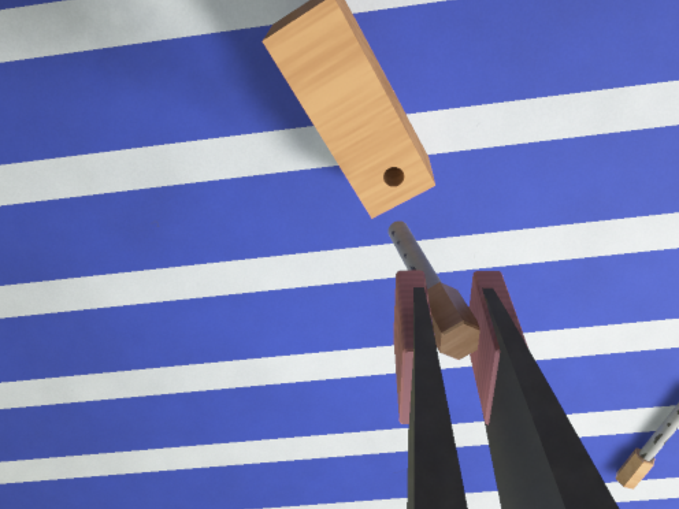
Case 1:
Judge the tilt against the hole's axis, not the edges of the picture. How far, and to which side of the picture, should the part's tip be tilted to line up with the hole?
11° to the right
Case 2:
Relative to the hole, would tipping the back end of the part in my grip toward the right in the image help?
No
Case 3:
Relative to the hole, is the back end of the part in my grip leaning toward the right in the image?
Yes
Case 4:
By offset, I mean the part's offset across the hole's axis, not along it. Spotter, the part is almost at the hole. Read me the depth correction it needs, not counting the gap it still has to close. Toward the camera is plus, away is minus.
+9 mm
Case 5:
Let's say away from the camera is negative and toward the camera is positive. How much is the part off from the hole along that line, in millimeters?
-9 mm
